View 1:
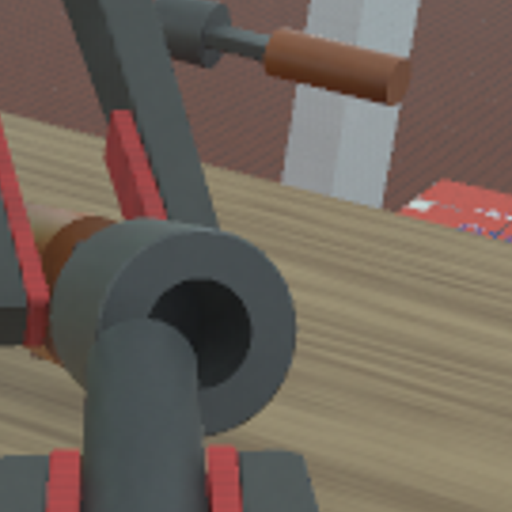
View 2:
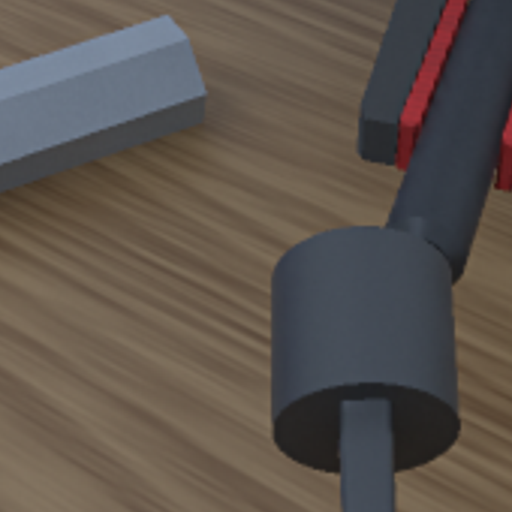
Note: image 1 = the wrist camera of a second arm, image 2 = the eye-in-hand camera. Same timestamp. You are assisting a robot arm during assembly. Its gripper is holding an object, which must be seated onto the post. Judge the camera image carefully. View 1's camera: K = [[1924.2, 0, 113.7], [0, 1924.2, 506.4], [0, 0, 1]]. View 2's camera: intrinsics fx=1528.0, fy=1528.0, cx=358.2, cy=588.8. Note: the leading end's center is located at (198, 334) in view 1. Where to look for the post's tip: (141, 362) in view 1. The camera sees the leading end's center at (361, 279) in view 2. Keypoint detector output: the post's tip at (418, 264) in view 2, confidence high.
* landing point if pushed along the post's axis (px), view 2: (371, 251)
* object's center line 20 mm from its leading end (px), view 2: (367, 465)
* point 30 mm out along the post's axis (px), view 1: (138, 226)

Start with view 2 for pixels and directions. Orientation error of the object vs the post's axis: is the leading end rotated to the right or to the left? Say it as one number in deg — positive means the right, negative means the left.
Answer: -18

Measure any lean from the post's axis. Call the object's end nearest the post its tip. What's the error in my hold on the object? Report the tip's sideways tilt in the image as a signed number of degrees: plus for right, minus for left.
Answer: -18°
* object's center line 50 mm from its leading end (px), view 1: (58, 285)
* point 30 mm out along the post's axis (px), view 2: (345, 475)

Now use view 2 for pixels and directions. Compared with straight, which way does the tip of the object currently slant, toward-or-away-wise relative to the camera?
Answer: Toward the camera

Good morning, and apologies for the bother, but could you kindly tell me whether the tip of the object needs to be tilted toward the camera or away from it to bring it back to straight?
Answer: Away
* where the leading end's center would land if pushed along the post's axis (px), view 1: (200, 357)

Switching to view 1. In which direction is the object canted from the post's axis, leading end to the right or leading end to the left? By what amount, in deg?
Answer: right, 16°
